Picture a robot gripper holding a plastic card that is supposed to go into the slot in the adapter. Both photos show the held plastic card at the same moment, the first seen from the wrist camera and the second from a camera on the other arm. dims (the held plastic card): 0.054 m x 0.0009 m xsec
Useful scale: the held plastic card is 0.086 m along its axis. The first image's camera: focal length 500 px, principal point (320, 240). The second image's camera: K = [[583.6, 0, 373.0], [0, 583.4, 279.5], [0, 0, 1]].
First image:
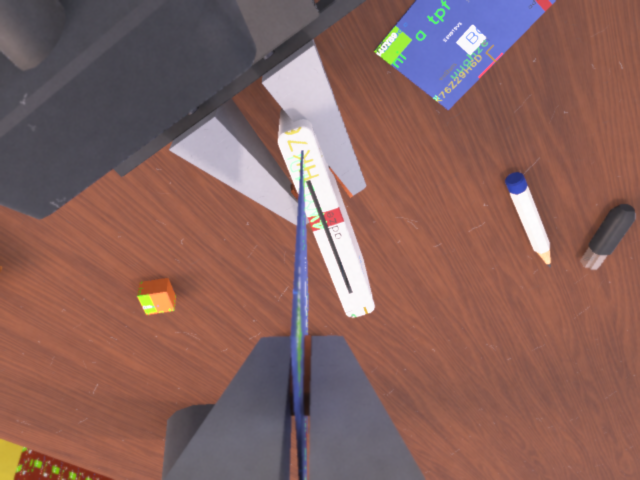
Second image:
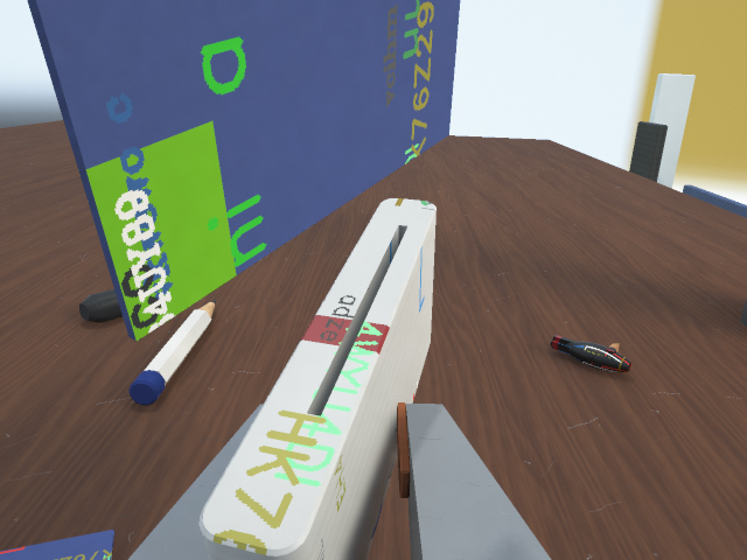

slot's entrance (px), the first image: (330, 240)
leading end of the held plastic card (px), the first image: (304, 228)
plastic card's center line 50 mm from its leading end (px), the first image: (302, 326)
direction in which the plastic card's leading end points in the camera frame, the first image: [-0.02, -0.49, 0.87]
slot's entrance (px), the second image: (368, 299)
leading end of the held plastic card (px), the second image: (334, 208)
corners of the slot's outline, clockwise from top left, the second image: (398, 225), (407, 226), (321, 414), (307, 411)
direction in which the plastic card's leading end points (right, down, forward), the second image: [-0.01, 0.82, 0.57]
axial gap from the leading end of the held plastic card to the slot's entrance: 29.0 mm
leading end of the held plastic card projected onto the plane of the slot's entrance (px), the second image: (346, 397)
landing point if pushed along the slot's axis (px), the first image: (303, 192)

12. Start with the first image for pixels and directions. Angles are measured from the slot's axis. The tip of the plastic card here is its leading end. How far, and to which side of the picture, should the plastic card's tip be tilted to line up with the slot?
2° to the left

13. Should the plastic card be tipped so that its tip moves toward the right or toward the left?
Its tip should move toward the left.

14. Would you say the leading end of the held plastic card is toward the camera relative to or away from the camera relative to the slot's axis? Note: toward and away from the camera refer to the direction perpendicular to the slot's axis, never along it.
toward

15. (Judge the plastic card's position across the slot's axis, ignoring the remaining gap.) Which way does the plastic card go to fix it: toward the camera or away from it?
Away from the camera, 21.9 mm.

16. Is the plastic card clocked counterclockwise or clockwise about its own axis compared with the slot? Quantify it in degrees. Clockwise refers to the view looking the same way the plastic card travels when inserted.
clockwise, 18 degrees

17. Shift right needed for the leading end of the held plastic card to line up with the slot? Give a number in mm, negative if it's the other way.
8.9

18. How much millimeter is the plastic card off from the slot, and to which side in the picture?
8.9 mm to the left
